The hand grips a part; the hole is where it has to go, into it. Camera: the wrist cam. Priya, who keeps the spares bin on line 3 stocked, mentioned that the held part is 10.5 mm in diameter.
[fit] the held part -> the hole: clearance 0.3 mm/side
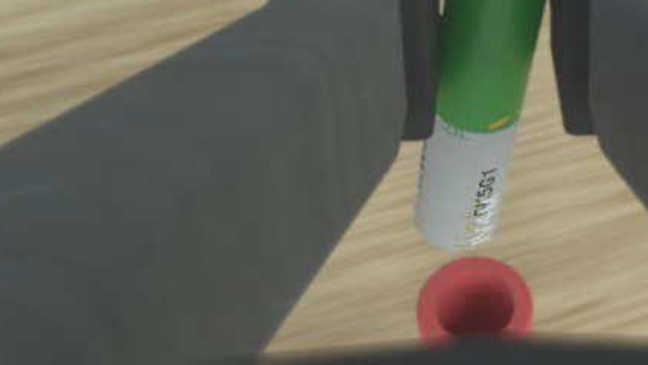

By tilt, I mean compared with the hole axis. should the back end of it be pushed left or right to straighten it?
left
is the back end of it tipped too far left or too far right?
right
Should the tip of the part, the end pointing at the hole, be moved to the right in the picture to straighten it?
Yes
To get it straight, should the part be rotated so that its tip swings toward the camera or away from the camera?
Away from the camera
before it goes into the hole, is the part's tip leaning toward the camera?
yes
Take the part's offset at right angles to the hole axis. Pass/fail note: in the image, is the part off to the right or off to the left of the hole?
Off to the left
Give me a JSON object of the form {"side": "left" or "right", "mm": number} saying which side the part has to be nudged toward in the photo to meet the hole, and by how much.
{"side": "right", "mm": 1.8}
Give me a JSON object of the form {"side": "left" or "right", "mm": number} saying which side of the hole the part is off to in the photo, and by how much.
{"side": "left", "mm": 1.8}
